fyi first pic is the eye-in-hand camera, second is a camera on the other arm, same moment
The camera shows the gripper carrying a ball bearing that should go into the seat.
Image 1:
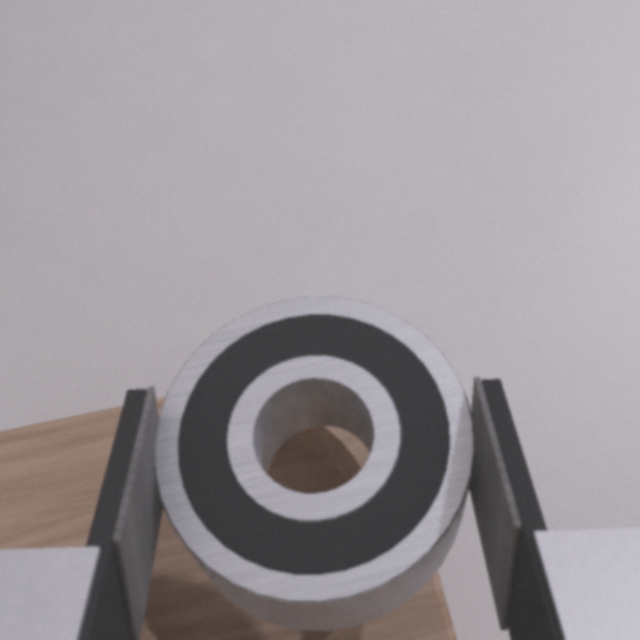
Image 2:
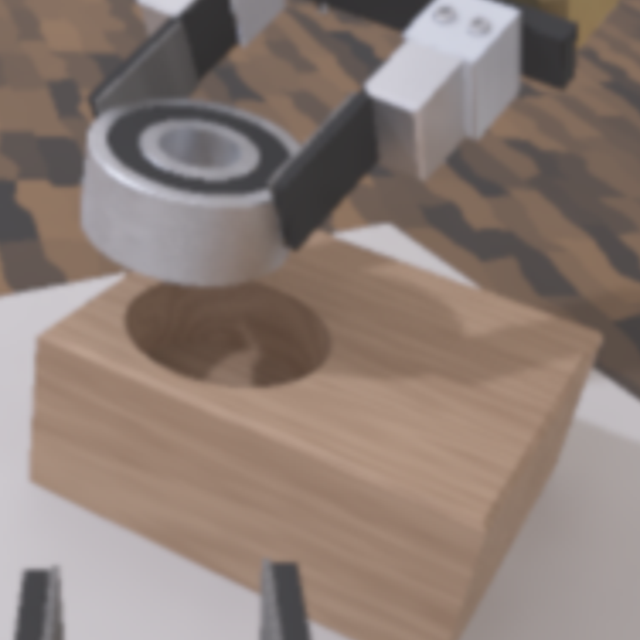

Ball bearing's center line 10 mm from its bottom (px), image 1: (317, 455)
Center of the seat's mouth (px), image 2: (228, 328)
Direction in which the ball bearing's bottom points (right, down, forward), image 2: [-0.15, 0.78, 0.60]
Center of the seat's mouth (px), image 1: (247, 527)
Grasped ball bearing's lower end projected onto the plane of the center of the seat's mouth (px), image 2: (177, 306)
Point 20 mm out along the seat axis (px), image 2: (240, 249)

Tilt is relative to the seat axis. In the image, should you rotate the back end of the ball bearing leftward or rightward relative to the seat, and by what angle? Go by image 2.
Leftward, 1.8°

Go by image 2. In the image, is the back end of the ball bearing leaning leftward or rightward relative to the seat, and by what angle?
Rightward, 1.8°
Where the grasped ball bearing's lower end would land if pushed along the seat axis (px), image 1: (322, 512)
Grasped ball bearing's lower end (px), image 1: (321, 477)

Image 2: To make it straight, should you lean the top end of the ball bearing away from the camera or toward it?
away

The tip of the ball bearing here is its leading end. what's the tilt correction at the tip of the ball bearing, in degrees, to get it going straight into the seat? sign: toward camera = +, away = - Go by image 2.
+3.6°
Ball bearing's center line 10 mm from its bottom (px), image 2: (193, 185)
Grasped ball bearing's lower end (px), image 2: (187, 225)

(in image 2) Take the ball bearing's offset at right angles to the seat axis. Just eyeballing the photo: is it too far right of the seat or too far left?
It's too far left.

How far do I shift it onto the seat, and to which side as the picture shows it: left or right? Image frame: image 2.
12.2 mm to the right

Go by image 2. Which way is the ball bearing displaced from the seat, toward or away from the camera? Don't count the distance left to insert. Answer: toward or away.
away

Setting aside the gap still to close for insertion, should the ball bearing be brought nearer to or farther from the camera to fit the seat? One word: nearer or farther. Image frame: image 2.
nearer
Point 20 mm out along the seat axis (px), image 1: (238, 494)
